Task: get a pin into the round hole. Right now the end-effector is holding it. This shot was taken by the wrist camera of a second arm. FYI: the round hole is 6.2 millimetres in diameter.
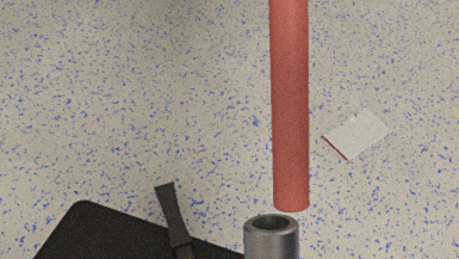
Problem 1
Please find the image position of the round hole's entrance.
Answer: (271, 222)
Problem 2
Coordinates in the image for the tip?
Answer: (291, 207)
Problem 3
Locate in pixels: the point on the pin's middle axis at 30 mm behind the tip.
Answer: (288, 14)
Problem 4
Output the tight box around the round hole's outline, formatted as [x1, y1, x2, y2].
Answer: [251, 216, 290, 230]
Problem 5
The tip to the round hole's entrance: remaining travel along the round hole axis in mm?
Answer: 2.4 mm
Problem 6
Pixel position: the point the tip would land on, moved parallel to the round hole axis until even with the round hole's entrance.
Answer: (291, 221)
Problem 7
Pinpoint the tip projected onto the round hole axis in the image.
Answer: (270, 208)
